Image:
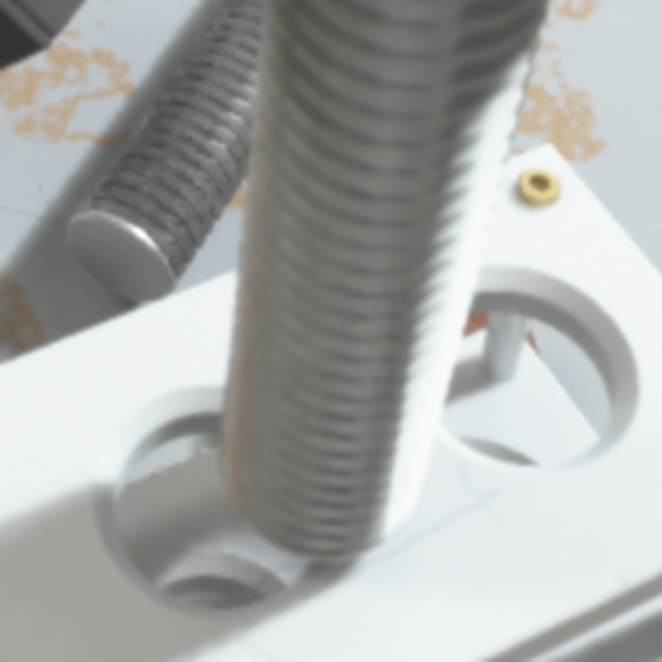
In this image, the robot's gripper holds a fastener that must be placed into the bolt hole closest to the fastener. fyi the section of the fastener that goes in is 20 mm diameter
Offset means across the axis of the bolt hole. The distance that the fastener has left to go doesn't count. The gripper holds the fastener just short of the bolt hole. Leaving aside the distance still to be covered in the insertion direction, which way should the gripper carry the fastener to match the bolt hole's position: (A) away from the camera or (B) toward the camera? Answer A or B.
B
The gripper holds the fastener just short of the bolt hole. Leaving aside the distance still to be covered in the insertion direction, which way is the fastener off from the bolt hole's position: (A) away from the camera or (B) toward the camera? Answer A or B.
A
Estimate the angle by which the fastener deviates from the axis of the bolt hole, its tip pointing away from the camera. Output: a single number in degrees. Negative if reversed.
2
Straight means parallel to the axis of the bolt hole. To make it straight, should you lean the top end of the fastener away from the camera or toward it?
away
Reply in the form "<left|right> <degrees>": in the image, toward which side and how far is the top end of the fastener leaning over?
right 2
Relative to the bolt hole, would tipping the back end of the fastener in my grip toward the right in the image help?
No
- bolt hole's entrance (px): (217, 496)
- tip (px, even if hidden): (316, 467)
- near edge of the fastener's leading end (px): (311, 556)
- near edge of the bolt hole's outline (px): (207, 598)
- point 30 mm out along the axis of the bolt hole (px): (224, 326)
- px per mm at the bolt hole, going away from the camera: 9.3
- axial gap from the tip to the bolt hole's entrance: 4.1 mm
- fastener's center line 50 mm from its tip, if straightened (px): (352, 146)
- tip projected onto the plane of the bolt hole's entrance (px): (314, 488)
